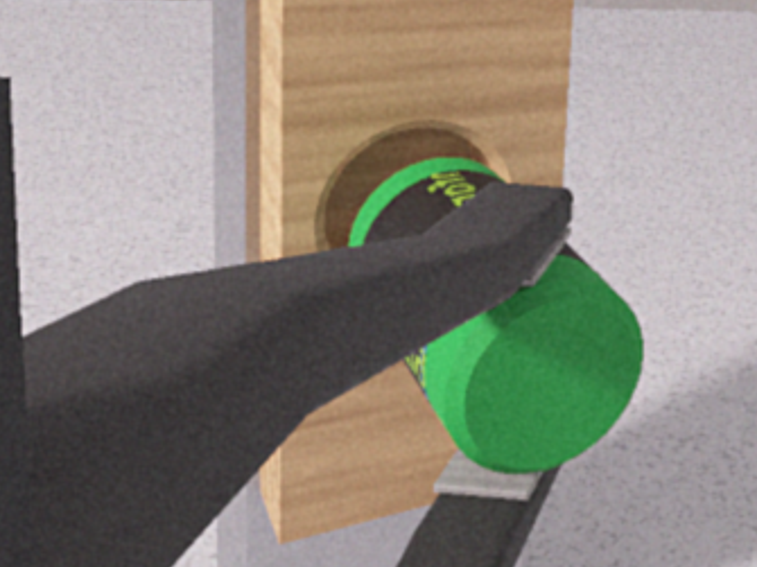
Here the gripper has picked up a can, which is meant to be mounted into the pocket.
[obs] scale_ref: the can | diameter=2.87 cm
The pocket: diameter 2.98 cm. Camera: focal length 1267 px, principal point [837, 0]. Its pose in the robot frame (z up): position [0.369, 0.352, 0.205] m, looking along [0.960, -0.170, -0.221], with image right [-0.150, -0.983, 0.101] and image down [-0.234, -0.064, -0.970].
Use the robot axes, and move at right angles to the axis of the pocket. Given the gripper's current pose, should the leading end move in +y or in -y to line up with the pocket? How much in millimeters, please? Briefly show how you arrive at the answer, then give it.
Move right ≈ -0.7 mm, along [0.42, -0.90, 0.12]
Move down in the image ≈ -1.3 mm, along [0.05, -0.11, -0.99]
y: -0.7 × -0.9 + -1.3 × -0.11 = 0.8 mm
Final answer: +y, 0.8 mm

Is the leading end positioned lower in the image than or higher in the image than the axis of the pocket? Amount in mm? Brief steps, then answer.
Leading end at [434, 234], pocket at [417, 213]
Gap along the axis ≈ 6.8 mm
Pushed straight in, it lands at [422, 218]
Its miss has a component of 7.0 px down in the image
Scale that way ≈ 5.27 px/mm
Offset = 7.0 / 5.27 = 1.3 mm
Final answer: Lower, 1.3 mm

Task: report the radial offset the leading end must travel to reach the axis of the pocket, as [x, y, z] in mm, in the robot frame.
[-0.4, 0.8, 1.2]

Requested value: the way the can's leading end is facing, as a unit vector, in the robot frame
[0.90, 0.43, -0.01]

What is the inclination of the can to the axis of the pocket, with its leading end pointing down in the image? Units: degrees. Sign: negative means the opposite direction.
0
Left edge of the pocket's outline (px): [327, 235]
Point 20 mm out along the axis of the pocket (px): [453, 259]
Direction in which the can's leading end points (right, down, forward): [-0.56, -0.23, 0.80]
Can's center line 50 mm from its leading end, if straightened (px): [543, 374]
